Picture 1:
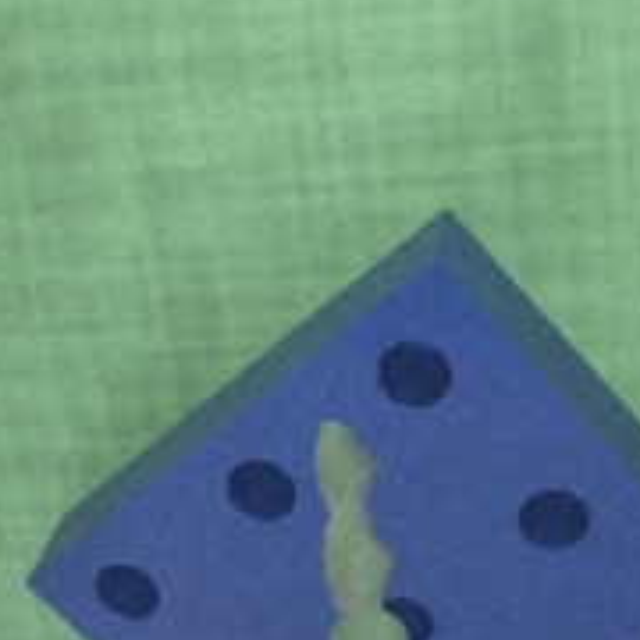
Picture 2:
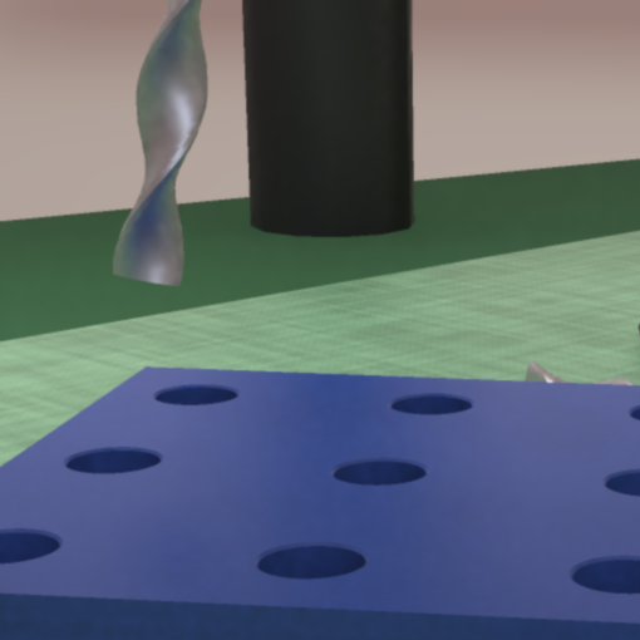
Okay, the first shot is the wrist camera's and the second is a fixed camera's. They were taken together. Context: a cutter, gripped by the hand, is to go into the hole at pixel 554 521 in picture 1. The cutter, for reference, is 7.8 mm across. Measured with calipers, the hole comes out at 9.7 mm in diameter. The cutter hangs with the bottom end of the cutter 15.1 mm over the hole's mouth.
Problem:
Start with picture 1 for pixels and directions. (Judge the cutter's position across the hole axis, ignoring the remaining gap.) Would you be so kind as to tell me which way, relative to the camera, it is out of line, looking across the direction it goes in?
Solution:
Toward the camera
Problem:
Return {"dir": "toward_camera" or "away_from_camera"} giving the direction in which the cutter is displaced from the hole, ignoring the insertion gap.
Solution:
{"dir": "toward_camera"}
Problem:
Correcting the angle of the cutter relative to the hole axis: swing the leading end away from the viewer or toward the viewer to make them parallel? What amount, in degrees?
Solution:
1 degree away
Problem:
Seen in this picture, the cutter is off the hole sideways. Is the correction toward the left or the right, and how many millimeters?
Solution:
Toward the right, 28.0 mm
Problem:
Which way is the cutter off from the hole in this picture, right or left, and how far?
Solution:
Left, 28.0 mm
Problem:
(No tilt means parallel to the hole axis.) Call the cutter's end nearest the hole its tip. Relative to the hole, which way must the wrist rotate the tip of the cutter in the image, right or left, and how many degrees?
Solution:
Right, 11 degrees
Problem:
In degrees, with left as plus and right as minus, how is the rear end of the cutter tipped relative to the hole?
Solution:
-11°
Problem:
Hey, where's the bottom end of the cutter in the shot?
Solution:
(345, 442)
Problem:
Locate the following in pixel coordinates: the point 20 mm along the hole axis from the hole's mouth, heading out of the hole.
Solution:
(553, 605)
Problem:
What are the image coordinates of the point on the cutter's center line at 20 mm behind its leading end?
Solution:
(356, 535)
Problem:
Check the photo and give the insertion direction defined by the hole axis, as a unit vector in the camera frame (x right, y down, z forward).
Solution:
[-0.02, -0.34, 0.94]
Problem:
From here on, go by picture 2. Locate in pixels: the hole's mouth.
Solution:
(431, 403)
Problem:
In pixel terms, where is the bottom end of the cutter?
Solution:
(146, 279)
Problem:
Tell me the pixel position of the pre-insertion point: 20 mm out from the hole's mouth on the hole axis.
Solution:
(429, 237)
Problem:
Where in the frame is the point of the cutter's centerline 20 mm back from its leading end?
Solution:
(170, 105)
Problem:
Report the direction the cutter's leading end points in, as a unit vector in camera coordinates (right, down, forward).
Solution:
[-0.18, 0.97, 0.18]
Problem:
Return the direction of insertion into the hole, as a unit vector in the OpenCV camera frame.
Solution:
[-0.02, 0.96, 0.29]
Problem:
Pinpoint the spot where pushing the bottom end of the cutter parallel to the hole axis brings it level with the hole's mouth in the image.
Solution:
(153, 407)
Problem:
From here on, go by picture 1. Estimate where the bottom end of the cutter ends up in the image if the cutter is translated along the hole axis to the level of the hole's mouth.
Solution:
(361, 386)
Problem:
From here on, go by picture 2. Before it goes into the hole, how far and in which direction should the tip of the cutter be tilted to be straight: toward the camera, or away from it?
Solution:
4° away from the camera
